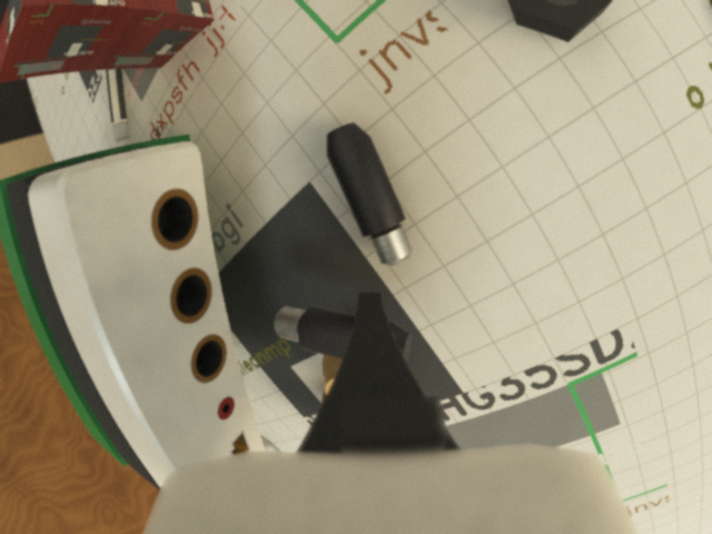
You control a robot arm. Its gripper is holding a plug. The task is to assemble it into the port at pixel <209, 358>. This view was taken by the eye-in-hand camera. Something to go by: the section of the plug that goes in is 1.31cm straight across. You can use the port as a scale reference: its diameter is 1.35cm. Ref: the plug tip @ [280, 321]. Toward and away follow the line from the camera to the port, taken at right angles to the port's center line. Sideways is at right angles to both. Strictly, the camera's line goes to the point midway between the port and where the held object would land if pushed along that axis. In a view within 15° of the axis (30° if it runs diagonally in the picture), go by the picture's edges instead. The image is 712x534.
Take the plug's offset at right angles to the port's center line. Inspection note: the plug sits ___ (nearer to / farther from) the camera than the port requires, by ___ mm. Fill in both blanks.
Farther from, 27.5 mm
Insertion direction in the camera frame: [-0.92, -0.15, 0.35]
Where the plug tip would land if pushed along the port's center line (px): [267, 317]
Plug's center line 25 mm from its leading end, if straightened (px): [334, 334]
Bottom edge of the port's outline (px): [204, 376]
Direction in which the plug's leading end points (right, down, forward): [-0.92, -0.13, 0.36]
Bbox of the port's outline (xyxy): [195, 340, 222, 377]
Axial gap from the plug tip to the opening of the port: 6.7 mm

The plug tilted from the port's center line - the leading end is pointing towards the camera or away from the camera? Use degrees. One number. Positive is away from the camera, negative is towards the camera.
1
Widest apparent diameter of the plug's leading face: 22 px
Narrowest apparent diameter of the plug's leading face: 12 px
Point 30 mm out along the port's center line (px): [278, 385]
